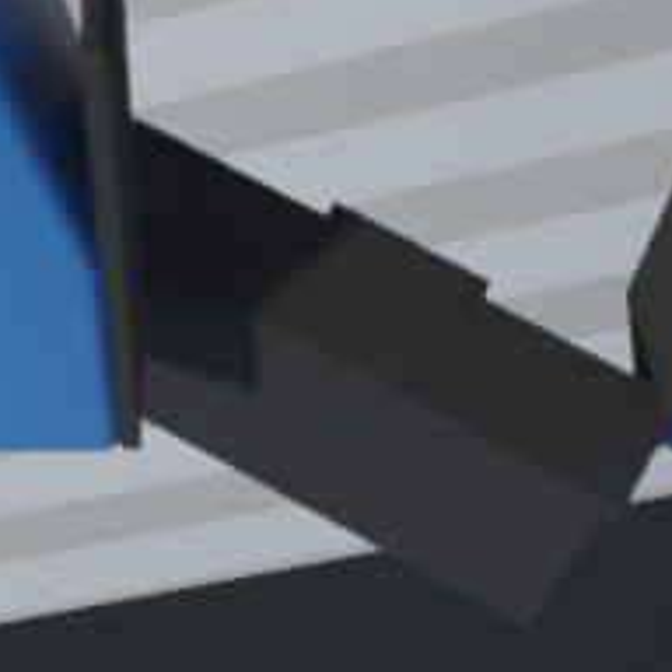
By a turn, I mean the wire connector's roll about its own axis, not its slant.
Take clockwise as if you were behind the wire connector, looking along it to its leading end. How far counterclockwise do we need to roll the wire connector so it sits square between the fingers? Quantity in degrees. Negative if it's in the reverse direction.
30.1

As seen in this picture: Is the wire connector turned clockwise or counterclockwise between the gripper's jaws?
clockwise
